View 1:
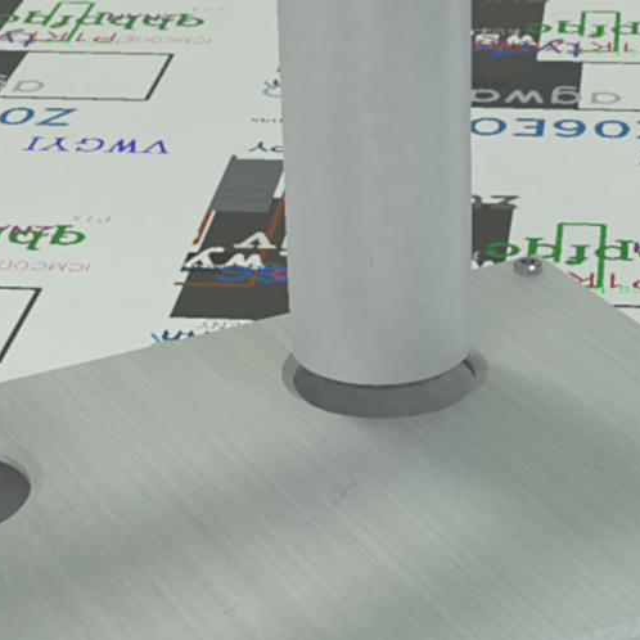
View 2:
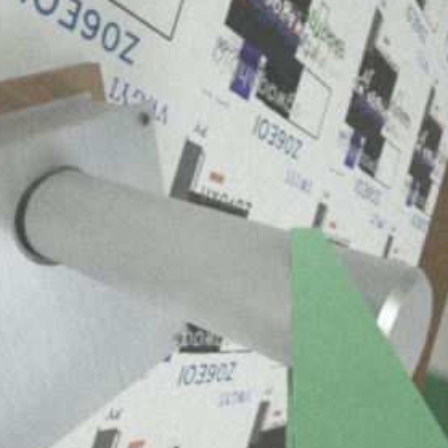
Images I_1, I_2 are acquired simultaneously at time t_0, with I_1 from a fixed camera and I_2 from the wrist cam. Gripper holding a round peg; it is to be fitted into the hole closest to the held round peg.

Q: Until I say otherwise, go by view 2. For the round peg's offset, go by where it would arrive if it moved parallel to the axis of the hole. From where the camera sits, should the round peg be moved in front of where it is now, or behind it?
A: behind
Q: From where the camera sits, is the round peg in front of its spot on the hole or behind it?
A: in front
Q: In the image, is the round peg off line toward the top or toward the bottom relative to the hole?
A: Toward the top
